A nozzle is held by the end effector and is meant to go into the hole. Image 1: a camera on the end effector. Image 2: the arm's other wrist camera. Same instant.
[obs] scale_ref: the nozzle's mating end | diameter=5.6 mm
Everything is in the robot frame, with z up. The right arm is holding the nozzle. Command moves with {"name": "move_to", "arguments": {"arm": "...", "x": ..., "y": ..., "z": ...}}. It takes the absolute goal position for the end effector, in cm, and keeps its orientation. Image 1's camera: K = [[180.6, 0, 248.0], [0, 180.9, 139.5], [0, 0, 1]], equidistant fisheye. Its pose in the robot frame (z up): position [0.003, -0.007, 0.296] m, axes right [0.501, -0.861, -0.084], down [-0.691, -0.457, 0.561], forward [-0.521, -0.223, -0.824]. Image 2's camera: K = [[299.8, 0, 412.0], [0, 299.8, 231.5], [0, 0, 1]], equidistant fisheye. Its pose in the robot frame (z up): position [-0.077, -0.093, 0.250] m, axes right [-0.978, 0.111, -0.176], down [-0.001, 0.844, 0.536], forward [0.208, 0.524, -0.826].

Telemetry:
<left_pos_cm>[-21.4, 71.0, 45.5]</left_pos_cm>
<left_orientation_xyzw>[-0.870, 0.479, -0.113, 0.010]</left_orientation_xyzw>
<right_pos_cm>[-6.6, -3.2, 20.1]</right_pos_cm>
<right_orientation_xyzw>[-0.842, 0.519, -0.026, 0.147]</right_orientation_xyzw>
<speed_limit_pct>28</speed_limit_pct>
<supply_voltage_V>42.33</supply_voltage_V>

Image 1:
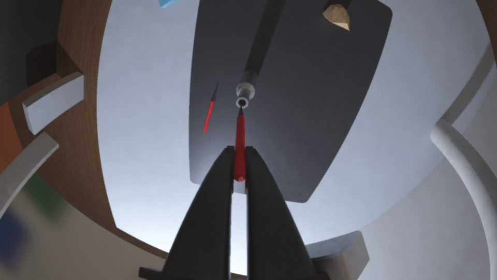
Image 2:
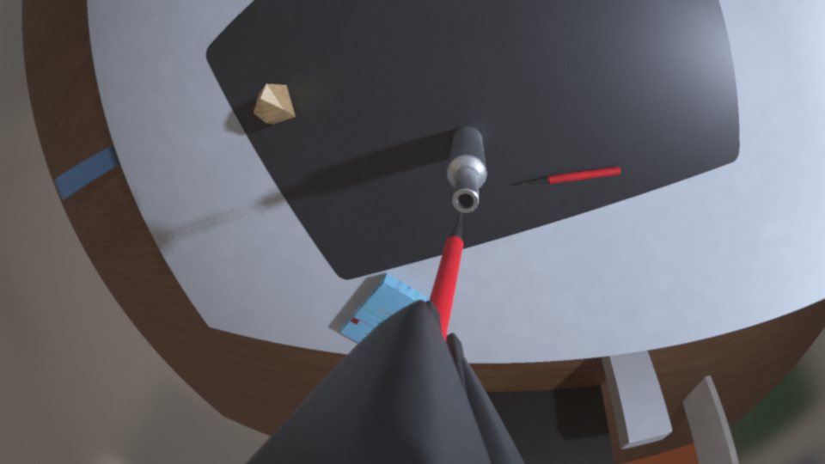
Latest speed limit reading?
28%
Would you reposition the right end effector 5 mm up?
{"name": "move_to", "arguments": {"arm": "right", "x": -6.6, "y": -3.2, "z": 20.6}}
